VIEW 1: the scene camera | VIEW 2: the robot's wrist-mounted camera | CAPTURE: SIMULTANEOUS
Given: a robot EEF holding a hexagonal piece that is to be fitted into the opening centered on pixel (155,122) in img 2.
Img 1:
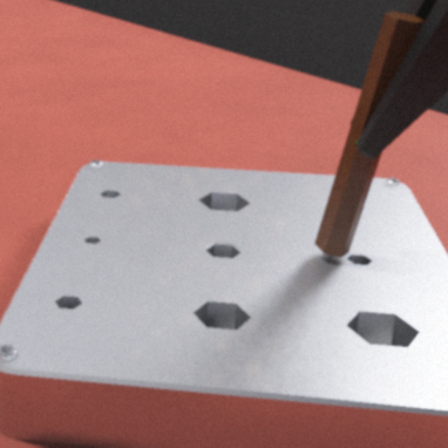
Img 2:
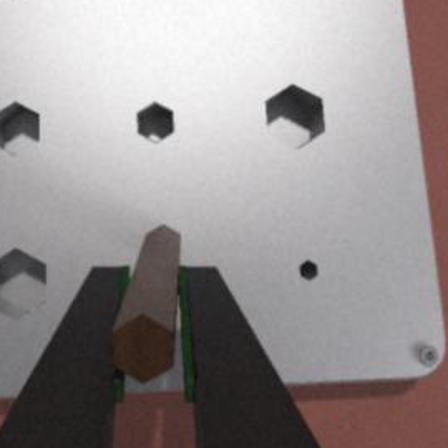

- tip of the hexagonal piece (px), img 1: (331, 248)
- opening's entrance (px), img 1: (223, 249)
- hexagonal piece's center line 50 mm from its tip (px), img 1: (384, 82)
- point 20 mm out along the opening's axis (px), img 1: (227, 184)
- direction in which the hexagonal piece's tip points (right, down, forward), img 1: [-0.17, 0.91, 0.37]
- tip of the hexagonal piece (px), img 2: (163, 244)
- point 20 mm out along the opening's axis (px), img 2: (155, 110)
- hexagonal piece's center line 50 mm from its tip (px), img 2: (150, 309)
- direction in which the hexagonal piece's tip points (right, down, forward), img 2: [0.06, 0.04, 1.00]
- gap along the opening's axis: 3 mm
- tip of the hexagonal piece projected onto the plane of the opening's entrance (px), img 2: (163, 243)
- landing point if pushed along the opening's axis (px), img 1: (330, 256)
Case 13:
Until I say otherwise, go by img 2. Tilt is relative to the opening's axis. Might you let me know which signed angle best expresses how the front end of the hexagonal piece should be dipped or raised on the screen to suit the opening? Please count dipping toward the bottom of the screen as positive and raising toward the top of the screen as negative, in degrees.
+10°
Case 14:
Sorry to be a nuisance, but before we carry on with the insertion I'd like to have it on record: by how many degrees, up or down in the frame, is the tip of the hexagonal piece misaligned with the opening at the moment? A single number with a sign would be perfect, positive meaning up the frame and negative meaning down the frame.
+10°
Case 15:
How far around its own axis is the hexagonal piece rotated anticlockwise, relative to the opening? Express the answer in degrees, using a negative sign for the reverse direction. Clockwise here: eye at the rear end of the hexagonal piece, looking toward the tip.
-3
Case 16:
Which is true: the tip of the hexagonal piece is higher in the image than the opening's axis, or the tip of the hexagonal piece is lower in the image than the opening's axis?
lower
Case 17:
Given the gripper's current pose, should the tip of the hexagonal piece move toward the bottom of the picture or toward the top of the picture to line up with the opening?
up
